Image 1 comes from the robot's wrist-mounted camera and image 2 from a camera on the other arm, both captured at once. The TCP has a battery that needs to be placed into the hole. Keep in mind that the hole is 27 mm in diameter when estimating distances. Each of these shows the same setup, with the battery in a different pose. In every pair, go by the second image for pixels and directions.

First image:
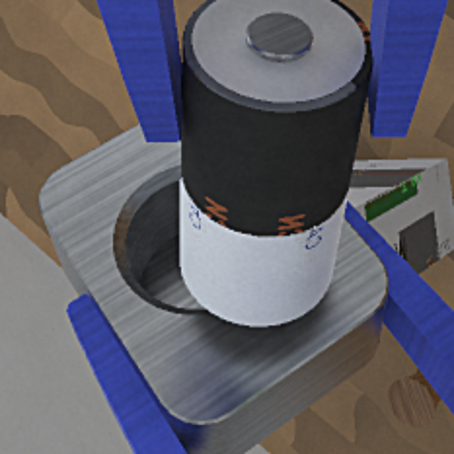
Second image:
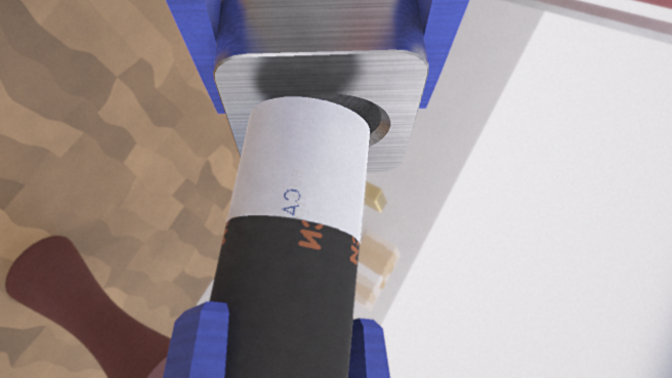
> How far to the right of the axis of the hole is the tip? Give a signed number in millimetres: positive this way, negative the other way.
-4.0
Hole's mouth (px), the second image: (326, 127)
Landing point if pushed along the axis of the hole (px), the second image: (309, 100)
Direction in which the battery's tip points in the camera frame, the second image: [0.14, -0.86, 0.49]

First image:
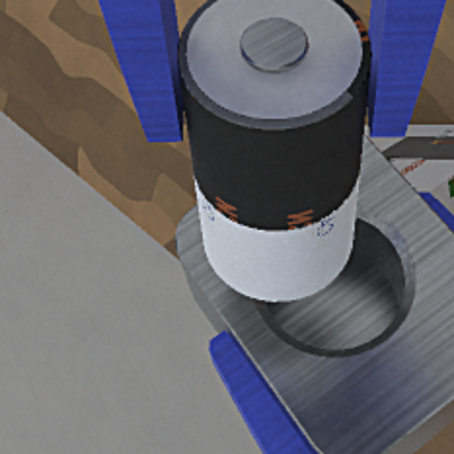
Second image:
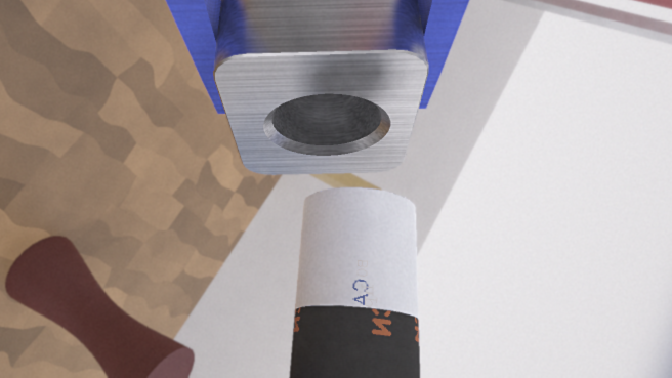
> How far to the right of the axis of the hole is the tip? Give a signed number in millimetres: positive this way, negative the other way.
6.7
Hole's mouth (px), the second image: (326, 127)
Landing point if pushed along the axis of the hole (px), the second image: (354, 139)
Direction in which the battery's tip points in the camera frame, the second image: [0.08, -0.85, 0.51]

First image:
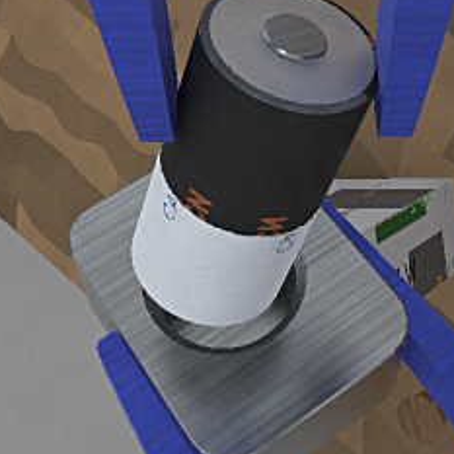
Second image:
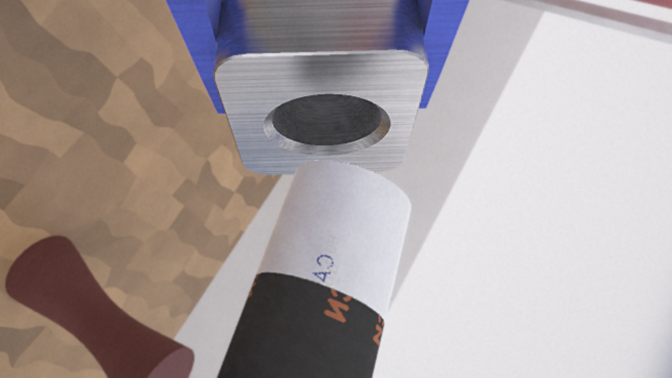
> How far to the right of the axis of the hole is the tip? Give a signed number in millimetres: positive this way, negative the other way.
5.1
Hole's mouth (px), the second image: (326, 127)
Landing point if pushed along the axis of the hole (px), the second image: (347, 118)
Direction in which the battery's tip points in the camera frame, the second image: [0.32, -0.77, 0.55]

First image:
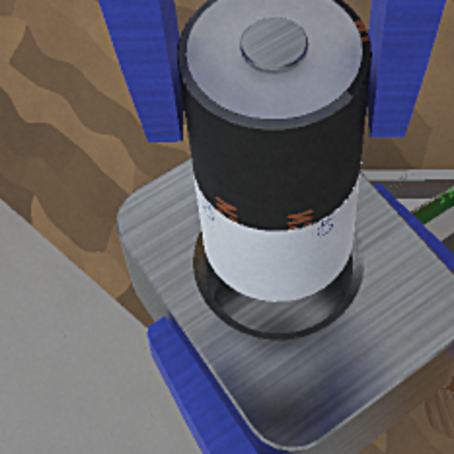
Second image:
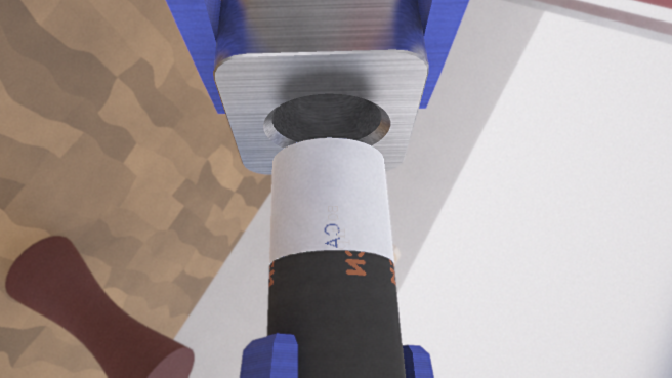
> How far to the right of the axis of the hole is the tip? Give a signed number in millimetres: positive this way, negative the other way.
0.0
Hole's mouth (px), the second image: (326, 127)
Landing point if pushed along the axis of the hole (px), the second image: (326, 127)
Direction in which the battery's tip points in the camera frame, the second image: [-0.01, -0.83, 0.56]

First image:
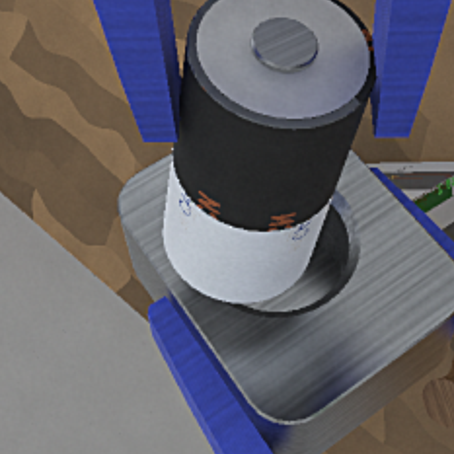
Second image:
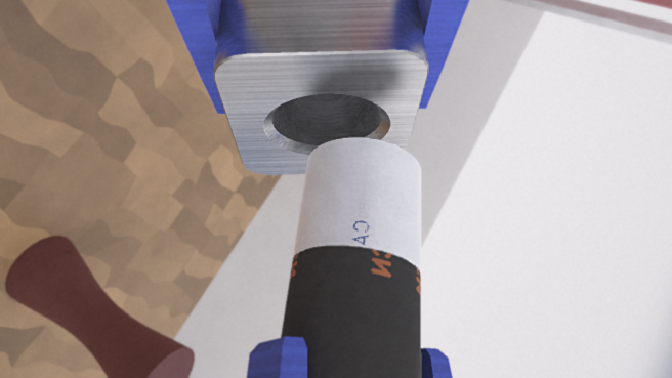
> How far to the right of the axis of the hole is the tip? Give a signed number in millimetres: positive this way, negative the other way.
8.2
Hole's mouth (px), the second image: (326, 127)
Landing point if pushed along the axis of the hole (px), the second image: (360, 126)
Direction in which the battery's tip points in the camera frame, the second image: [0.14, -0.78, 0.62]

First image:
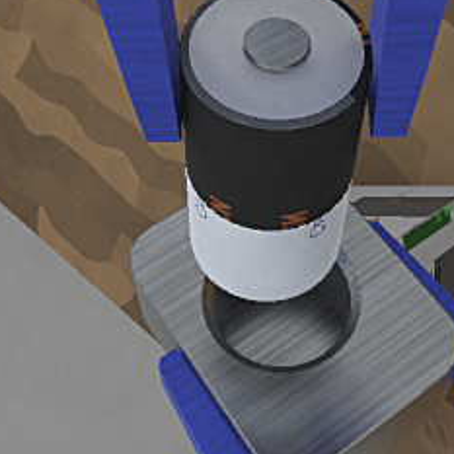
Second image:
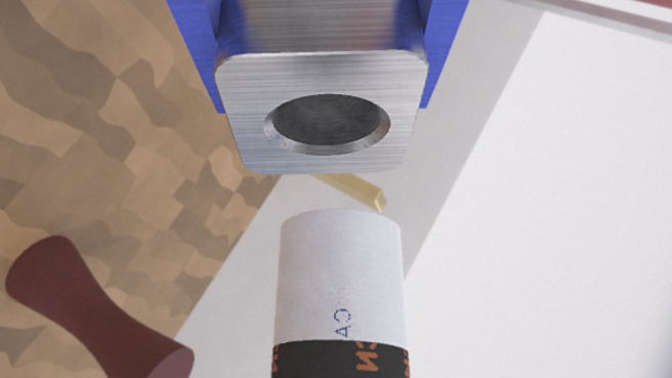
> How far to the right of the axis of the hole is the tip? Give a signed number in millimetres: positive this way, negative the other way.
2.1
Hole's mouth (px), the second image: (326, 127)
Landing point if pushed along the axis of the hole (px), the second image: (335, 130)
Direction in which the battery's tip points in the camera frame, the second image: [0.03, -0.81, 0.58]
